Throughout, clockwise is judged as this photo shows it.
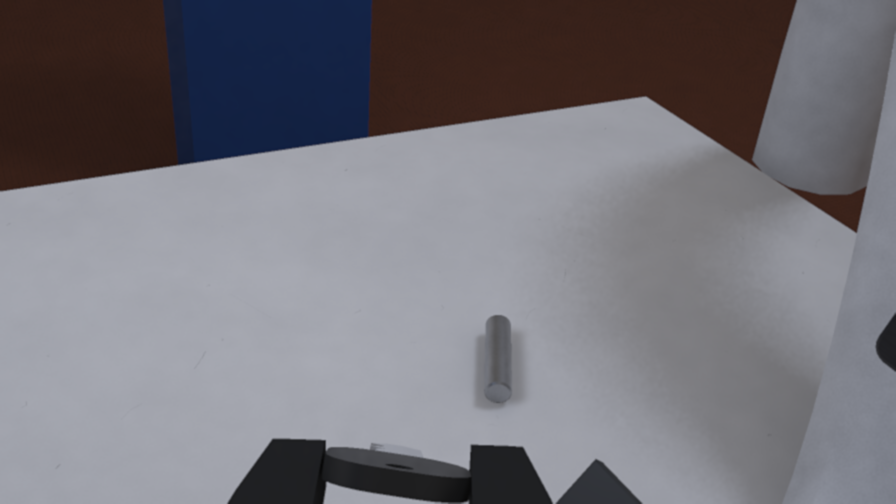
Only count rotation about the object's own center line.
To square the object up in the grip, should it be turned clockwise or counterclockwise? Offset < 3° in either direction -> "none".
counterclockwise
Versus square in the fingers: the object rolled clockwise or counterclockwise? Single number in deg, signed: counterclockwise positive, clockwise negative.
-7.2
